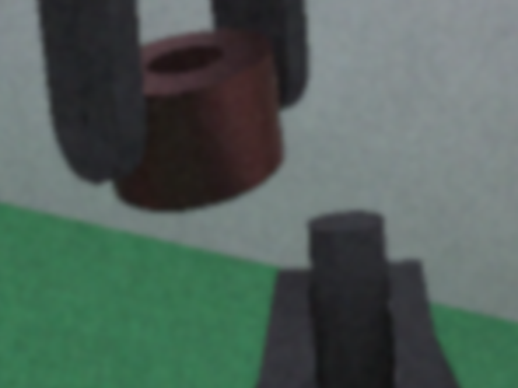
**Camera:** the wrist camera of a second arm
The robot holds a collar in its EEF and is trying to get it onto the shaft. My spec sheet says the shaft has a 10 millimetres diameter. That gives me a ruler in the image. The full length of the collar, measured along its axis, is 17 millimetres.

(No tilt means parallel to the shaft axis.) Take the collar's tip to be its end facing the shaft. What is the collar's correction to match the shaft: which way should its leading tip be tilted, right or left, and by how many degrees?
Left, 5 degrees

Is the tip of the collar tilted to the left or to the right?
The tip is tilted to the right.

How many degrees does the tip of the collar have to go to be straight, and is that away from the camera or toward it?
14°, toward the camera

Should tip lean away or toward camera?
toward

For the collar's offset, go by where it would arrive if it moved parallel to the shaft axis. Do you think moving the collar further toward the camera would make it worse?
No

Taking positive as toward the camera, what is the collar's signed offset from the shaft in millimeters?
-23 mm

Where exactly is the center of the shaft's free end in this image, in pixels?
(345,220)

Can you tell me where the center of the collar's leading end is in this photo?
(200,169)

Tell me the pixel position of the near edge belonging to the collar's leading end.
(198,211)

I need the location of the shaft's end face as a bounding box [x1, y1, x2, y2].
[306, 210, 384, 231]

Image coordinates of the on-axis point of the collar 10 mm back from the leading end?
(191,103)

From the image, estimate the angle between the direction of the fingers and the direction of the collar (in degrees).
5

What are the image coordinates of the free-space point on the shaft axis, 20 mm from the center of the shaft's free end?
(334,56)

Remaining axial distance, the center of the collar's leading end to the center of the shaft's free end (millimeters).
3 mm

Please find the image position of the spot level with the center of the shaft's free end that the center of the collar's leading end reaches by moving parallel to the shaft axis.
(201,193)

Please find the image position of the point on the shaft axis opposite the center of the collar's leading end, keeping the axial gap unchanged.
(343,191)
